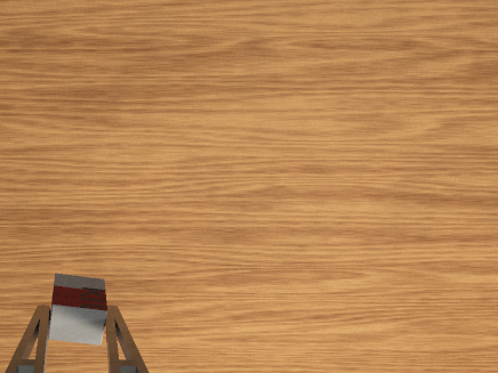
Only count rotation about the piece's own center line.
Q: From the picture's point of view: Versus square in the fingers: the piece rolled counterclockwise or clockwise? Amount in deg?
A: 7° clockwise

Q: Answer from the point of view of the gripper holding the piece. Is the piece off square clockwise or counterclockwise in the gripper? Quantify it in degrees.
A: 7° clockwise

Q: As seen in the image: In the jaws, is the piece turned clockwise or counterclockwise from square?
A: clockwise
